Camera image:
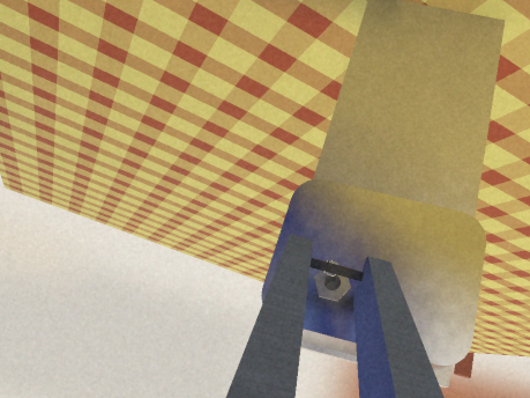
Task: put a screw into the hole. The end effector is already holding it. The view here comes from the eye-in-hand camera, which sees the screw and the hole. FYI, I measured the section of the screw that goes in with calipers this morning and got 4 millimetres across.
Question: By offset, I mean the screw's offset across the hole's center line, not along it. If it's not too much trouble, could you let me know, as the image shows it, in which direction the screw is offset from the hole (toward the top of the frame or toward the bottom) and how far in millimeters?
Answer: Toward the top of the frame, 3.9 mm
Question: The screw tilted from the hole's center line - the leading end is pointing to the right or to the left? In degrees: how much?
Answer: 7° left
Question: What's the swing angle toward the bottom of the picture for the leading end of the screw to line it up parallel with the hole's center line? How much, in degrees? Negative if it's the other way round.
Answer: +16
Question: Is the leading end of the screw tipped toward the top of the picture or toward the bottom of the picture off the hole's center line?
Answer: Up
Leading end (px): (327, 267)
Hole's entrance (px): (332, 282)
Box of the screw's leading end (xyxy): [321, 260, 334, 274]
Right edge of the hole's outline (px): (340, 282)
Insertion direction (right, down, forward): [0.00, 0.42, 0.91]
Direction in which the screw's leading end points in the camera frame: [-0.13, 0.16, 0.98]
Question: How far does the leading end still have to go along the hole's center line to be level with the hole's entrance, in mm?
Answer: Hard to tell when looking along the axis: probably 0 to 13 mm. A side view would help.
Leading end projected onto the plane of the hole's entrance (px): (328, 269)
